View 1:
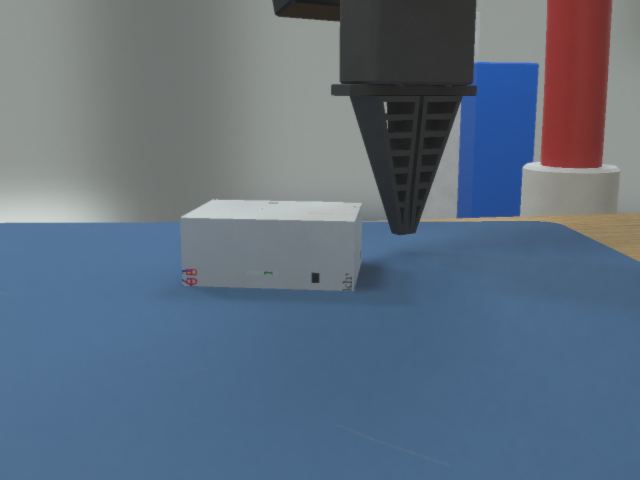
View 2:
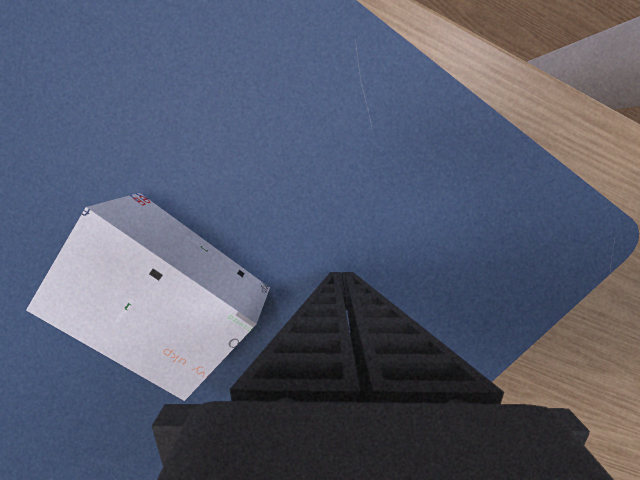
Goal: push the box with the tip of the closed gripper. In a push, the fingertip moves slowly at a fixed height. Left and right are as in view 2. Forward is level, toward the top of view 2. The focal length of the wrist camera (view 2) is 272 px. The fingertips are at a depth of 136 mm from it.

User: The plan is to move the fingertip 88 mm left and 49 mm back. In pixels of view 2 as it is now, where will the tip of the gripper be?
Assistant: [182, 356]

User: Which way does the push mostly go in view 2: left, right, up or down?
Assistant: left

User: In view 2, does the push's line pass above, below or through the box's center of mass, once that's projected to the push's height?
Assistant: Below it

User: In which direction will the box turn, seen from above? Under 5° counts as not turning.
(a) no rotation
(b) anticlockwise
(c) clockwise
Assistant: c

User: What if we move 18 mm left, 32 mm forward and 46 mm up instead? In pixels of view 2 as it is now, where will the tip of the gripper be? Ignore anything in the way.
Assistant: [294, 255]
